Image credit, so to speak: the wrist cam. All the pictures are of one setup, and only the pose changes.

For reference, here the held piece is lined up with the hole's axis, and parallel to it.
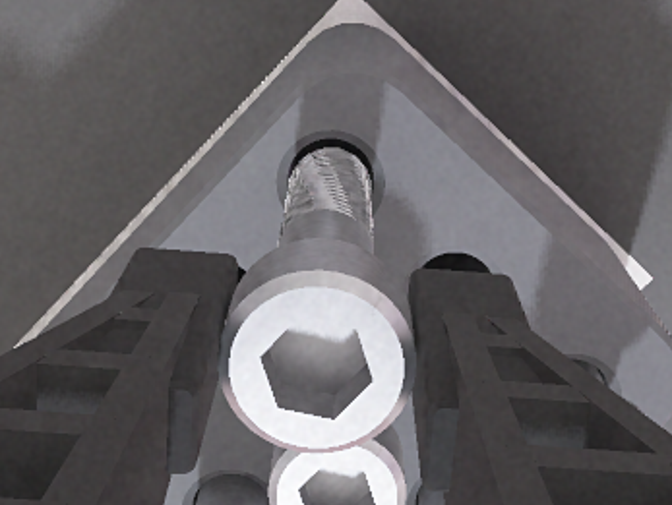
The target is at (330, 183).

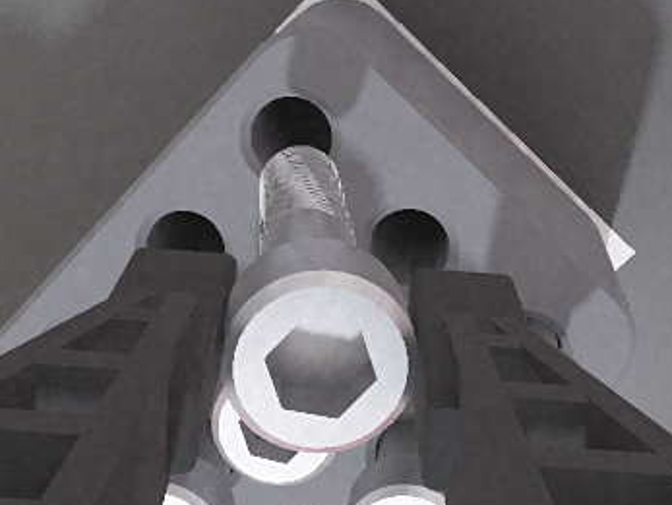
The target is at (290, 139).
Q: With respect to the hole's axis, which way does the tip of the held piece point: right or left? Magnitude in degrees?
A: 8.9 deg left
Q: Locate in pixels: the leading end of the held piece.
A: (300, 183)
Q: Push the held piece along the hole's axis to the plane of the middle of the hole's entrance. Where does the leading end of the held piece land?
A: (310, 164)

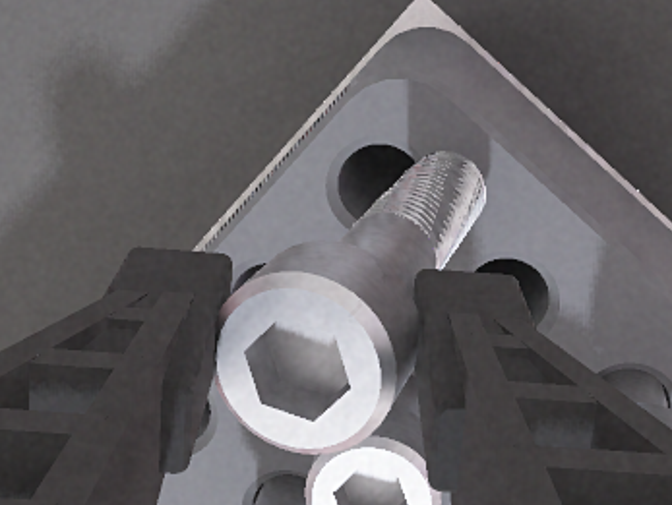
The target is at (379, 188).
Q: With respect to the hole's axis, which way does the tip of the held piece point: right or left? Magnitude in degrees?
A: 8.0 deg right
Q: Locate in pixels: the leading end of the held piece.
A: (446, 189)
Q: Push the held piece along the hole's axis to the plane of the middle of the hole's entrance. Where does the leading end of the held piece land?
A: (447, 185)

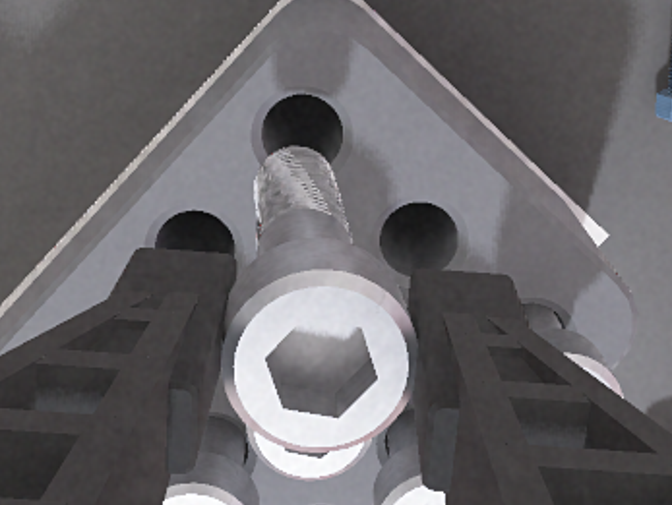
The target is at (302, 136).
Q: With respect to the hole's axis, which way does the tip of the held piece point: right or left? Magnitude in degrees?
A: 3.2 deg left
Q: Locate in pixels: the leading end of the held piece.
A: (295, 184)
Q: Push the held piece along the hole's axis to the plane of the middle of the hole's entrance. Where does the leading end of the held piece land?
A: (297, 161)
